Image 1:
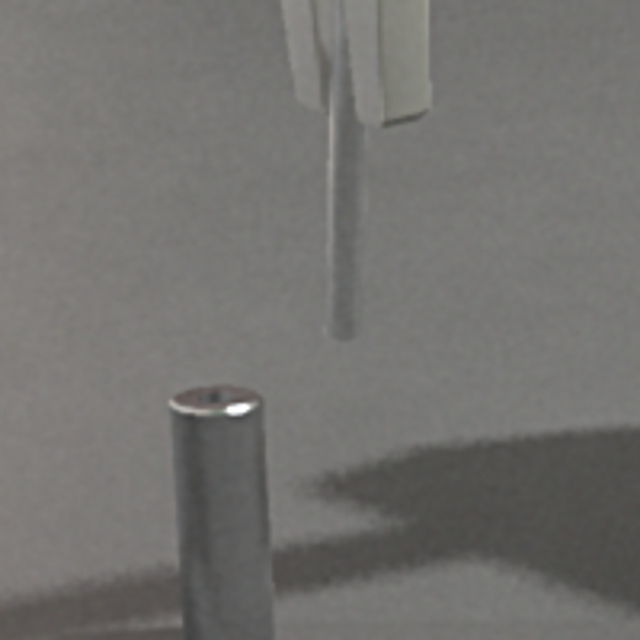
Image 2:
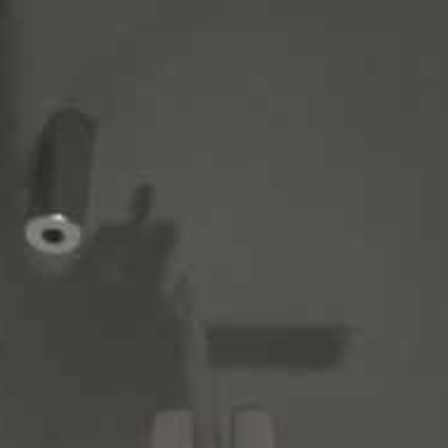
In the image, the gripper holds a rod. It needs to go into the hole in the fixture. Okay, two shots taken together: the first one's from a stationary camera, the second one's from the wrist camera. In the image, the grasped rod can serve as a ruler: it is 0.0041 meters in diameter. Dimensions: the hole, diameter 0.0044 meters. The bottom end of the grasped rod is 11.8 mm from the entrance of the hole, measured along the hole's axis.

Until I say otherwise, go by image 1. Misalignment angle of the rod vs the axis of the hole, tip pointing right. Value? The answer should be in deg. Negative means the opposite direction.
-3.6

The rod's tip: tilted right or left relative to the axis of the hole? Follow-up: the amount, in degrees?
left, 3.6 deg

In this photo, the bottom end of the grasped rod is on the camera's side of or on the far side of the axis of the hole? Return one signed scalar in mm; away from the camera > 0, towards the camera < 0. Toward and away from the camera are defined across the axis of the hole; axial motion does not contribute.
-19

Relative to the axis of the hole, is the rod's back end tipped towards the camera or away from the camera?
towards

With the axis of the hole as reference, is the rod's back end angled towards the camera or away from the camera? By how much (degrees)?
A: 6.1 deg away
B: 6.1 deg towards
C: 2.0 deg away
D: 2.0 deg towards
B
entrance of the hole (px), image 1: (216, 397)
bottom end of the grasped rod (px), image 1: (344, 333)
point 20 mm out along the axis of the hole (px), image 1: (207, 226)
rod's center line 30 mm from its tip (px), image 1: (349, 70)
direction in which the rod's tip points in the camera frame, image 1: [0.00, 0.96, 0.28]
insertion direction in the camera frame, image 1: [0.06, 0.98, 0.17]
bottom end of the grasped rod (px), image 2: (185, 281)
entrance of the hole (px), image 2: (53, 236)
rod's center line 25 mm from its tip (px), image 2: (203, 416)
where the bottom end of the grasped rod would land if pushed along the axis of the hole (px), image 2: (187, 226)
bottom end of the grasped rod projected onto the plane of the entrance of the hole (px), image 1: (349, 438)

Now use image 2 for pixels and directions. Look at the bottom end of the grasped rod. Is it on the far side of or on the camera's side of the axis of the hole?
camera's side

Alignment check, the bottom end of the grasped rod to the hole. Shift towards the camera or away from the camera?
away
